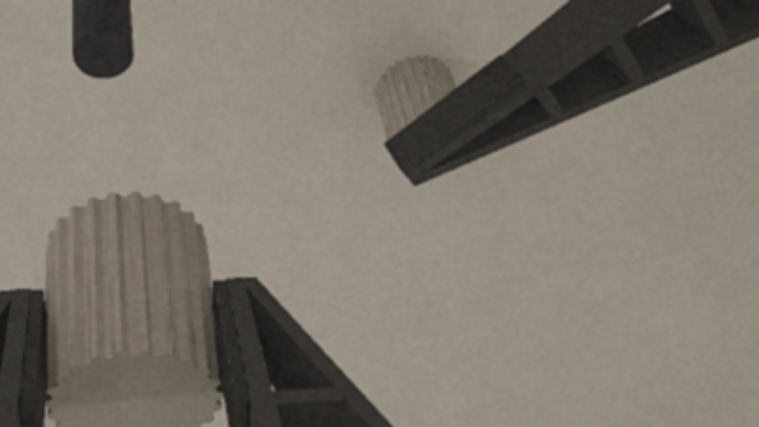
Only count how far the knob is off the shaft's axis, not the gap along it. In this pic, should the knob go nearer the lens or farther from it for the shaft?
Nearer
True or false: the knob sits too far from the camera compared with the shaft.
True
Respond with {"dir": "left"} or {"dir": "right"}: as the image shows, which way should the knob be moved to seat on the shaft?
{"dir": "left"}
